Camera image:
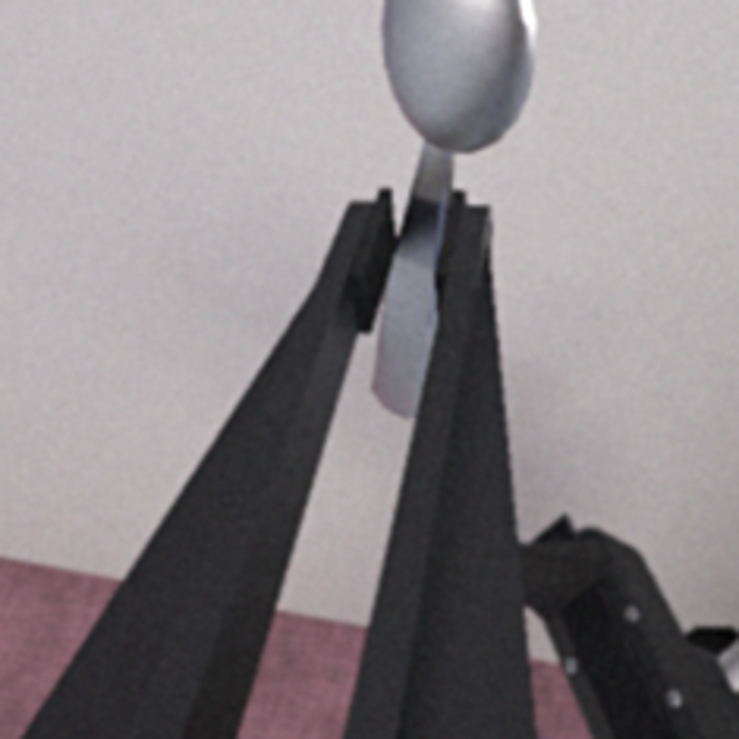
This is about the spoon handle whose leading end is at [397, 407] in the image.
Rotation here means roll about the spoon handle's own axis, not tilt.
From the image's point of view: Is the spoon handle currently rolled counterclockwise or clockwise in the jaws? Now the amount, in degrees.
Clockwise, 24°
